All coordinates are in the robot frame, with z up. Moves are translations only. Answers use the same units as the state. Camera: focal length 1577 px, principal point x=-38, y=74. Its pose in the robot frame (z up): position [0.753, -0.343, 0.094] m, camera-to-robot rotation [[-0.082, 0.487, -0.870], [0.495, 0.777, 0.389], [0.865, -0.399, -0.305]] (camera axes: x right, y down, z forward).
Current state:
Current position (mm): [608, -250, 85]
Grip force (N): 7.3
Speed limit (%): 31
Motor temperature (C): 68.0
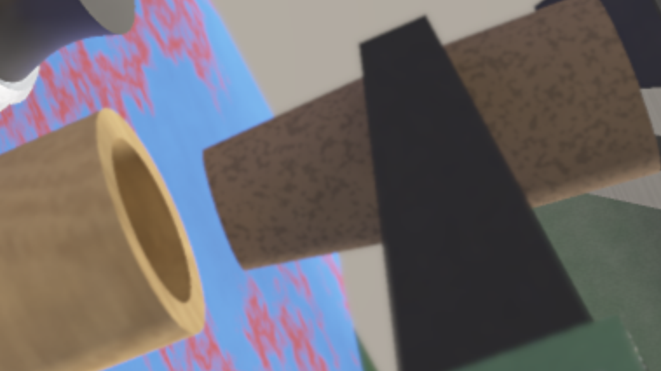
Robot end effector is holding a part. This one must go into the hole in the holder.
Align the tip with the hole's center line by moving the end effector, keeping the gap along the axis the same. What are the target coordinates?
[609, -253, 85]
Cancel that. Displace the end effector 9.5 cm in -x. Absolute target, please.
[513, -250, 85]
